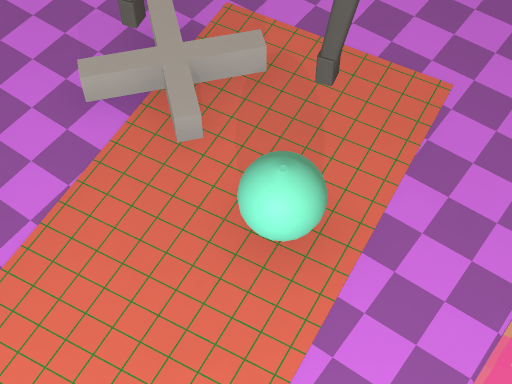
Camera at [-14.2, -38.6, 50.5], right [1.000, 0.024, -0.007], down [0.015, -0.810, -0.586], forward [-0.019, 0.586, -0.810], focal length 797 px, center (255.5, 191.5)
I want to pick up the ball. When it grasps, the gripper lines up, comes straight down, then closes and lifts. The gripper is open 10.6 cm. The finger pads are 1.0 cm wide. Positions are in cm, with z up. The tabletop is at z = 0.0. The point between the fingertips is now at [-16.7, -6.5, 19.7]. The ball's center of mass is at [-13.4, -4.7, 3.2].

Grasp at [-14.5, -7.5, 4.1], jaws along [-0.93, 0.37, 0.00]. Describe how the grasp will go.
It slips out as the fingers close.
